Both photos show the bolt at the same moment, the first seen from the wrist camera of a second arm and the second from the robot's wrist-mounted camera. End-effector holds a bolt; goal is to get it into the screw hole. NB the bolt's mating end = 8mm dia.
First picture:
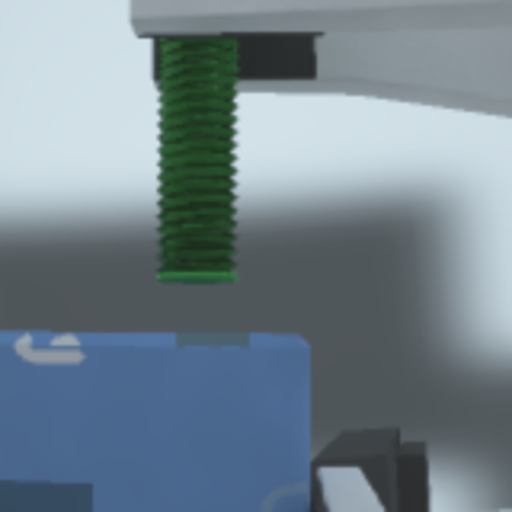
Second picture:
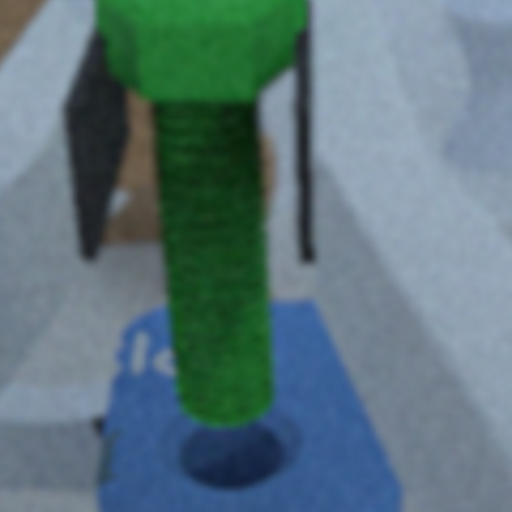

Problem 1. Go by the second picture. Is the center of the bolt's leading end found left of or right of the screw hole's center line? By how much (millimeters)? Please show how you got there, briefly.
Leading end at (226, 397), screw hole at (230, 442)
Gap along the axis ≈ 5.1 mm
Pushed straight in, it lands at (230, 442)
Its miss has a component of 0.0 px left
Scale that way ≈ 12.37 px/mm
Offset = 0.0 / 12.37 = 0.0 mm
=> 0.0 mm
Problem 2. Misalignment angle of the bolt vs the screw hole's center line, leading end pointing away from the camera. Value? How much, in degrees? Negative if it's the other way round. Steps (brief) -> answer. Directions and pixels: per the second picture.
If it were straight, the bolt would be seen about 49° from end-on
It's seen about 49° from end-on
Its tail end leans 49 - 49 = 0°
=> 0
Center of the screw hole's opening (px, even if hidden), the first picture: (196, 335)
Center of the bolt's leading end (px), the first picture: (196, 281)
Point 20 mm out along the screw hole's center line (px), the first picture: (197, 127)
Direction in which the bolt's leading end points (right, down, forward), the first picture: [0.00, 0.99, -0.14]
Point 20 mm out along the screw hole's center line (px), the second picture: (215, 249)
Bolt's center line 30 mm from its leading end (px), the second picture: (203, 68)
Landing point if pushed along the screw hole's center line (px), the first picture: (196, 335)
